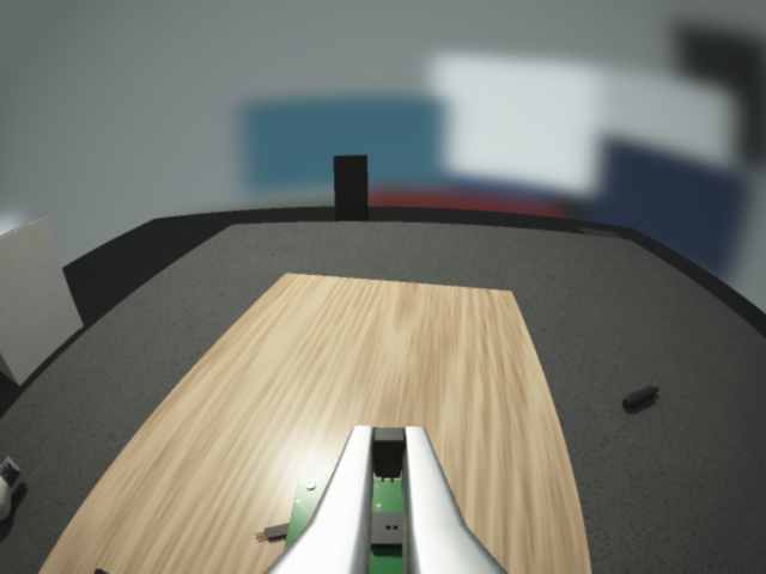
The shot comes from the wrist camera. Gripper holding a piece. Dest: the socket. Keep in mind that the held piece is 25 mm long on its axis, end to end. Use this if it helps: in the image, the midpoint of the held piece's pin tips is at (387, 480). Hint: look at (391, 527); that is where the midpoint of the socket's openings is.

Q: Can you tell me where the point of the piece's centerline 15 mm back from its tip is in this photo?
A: (388, 456)
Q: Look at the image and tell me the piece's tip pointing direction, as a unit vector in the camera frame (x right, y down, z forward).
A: [0.00, 0.86, 0.52]
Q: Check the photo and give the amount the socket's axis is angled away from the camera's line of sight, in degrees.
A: 18.4
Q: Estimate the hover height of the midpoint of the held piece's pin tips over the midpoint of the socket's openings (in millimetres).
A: 37.4
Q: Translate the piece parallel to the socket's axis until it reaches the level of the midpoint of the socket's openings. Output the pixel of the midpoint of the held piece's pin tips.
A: (385, 524)
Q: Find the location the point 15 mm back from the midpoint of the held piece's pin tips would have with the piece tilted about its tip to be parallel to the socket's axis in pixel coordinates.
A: (388, 451)
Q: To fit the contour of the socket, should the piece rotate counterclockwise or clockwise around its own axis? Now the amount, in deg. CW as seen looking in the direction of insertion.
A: Unclear from this view: somewhere between 19.0° clockwise and 16.0° counterclockwise. I'd look again from closer, or from another side.
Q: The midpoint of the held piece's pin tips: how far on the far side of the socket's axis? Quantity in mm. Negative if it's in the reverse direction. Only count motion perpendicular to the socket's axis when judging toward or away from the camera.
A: +1.1
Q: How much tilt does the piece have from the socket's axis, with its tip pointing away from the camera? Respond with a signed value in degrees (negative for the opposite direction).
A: +4.3
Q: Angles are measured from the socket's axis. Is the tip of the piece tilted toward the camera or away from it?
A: away
